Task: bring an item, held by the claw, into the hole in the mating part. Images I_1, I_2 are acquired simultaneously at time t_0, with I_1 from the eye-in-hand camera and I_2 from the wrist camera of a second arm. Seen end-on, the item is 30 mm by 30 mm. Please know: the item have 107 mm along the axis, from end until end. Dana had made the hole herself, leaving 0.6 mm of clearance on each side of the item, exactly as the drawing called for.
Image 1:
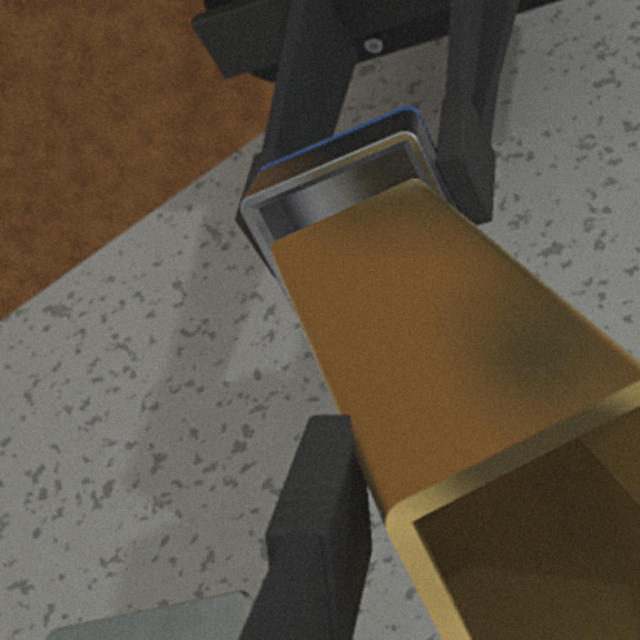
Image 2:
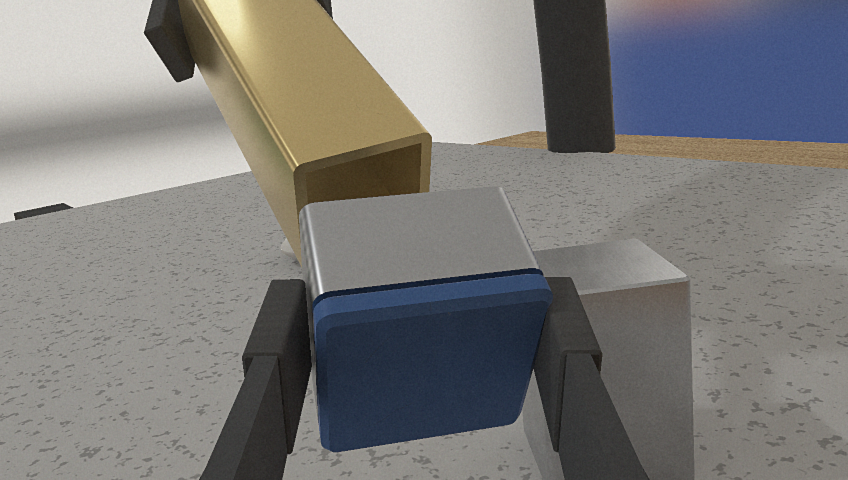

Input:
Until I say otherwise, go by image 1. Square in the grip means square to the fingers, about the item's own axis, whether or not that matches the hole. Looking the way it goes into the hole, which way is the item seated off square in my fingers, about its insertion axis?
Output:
Counterclockwise
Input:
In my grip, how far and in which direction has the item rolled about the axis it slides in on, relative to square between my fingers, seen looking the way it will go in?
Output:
21° counterclockwise
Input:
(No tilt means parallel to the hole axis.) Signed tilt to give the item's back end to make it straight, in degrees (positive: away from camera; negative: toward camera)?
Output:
+6°
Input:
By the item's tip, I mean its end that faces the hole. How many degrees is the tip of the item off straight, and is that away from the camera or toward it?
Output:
6°, away from the camera
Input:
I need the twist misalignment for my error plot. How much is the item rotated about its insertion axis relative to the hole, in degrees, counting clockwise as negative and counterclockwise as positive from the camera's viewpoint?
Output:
-2°
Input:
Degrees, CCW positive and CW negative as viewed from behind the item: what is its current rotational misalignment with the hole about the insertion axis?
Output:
-2°
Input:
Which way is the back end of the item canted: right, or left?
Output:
It's canted right.
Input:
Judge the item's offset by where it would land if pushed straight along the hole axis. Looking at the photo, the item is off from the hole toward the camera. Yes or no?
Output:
Yes
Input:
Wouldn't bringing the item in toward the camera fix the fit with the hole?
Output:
No
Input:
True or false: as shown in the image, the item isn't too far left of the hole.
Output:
True
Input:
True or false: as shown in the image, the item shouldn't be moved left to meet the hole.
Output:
False
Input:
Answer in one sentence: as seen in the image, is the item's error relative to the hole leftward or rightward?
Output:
Its error is rightward.
